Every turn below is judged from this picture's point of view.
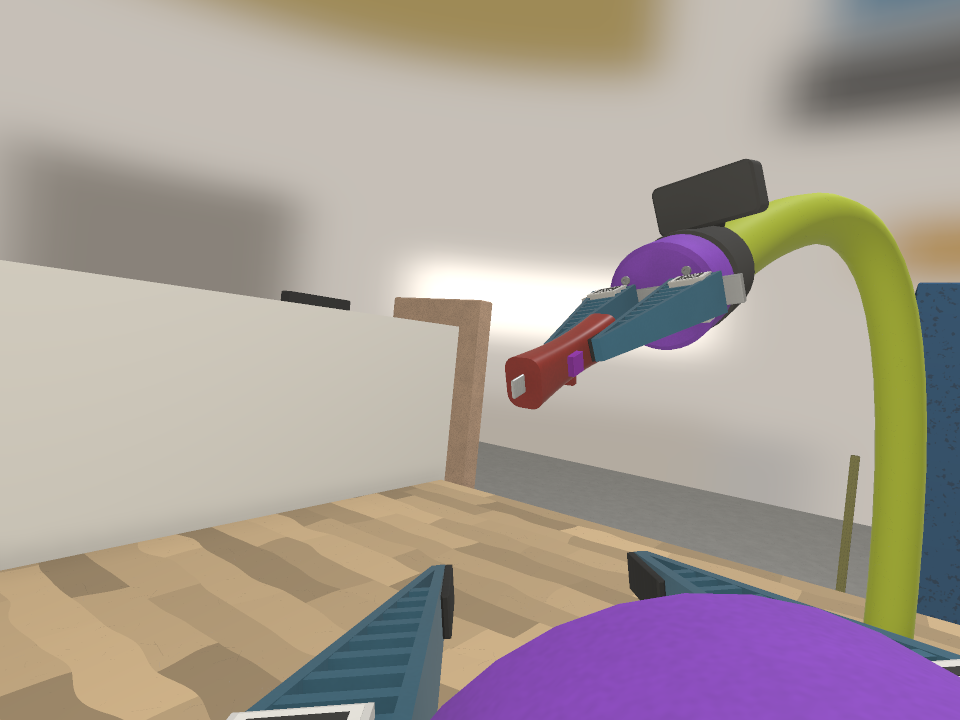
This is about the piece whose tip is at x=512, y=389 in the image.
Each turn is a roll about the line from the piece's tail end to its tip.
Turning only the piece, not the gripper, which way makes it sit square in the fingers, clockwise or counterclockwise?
counterclockwise
